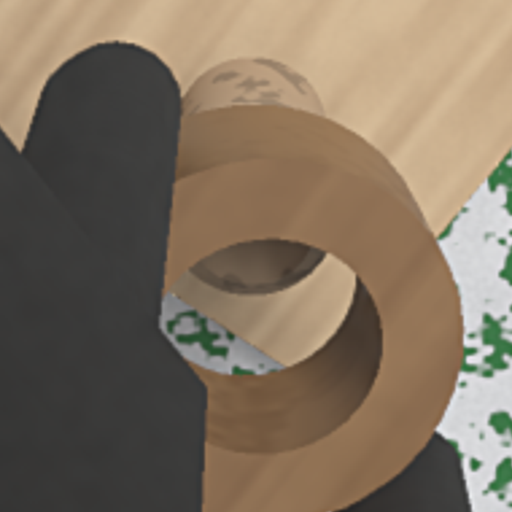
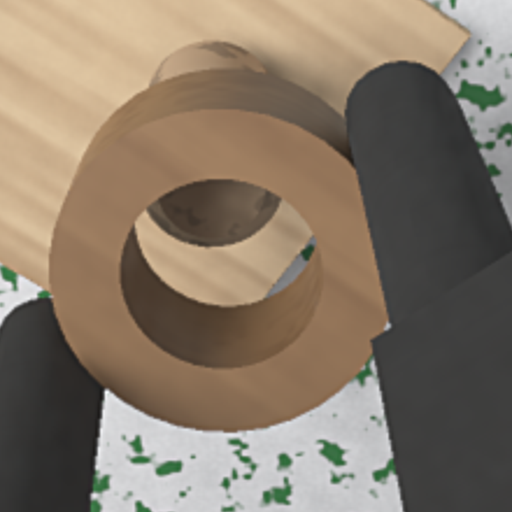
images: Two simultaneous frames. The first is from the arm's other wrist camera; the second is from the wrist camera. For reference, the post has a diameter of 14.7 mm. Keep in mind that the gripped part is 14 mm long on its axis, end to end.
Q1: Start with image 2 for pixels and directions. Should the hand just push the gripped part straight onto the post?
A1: Not yet. Swing the gripped part's tail end 3° to the right and 5° away from the viewer, pivoting on its leading end. Shift the gripped part 1.5 mm to the left. Then slide it straight on.

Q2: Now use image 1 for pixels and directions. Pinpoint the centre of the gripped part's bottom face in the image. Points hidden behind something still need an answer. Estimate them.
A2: (249, 277)

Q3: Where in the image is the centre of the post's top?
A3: (251, 227)

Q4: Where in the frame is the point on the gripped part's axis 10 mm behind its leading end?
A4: (261, 329)

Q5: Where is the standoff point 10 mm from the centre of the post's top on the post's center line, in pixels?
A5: (252, 279)

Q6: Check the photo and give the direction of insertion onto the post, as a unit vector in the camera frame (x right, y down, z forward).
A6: [0.00, -0.34, 0.94]

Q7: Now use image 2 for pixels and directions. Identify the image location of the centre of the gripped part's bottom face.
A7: (227, 219)

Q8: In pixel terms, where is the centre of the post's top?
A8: (211, 189)

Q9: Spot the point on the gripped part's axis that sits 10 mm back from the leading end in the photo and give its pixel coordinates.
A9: (222, 259)

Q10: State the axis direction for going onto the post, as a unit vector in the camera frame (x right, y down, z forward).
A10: [0.00, -0.34, 0.94]

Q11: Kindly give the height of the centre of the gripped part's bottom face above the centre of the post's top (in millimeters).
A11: 6.6 mm

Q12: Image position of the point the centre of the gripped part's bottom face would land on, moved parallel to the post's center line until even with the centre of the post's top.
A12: (226, 190)

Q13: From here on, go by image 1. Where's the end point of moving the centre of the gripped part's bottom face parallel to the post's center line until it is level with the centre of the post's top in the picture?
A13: (249, 244)

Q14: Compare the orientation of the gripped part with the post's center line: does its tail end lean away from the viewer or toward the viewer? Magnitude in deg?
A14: Toward, 3°
